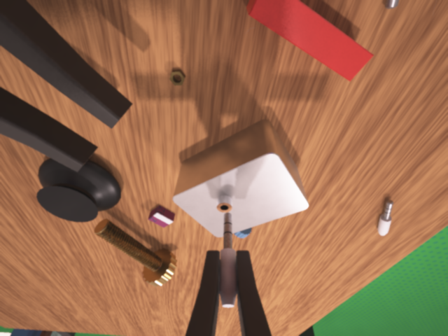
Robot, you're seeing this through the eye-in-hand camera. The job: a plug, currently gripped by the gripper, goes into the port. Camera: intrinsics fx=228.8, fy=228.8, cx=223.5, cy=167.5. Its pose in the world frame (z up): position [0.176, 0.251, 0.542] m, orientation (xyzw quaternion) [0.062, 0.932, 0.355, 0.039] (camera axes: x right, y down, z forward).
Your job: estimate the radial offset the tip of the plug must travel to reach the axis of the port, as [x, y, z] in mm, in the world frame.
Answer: [2.8, -0.1, 0.0]

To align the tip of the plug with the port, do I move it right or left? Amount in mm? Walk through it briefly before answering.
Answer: Tip at (227, 214), port at (224, 207)
Gap along the axis ≈ 6.3 mm
Pushed straight in, it lands at (227, 207)
Its miss has a component of 3.5 px right
Scale that way ≈ 1.25 px/mm
Offset = 3.5 / 1.25 = 2.8 mm
Final answer: Left, 2.8 mm

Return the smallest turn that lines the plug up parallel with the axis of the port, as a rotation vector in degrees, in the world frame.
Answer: [5, 1, 0]

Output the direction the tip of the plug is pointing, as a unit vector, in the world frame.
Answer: [0.01, -0.08, -1.00]
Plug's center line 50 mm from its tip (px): (228, 282)
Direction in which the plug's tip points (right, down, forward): [0.01, -0.72, 0.69]
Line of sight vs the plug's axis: 58 degrees
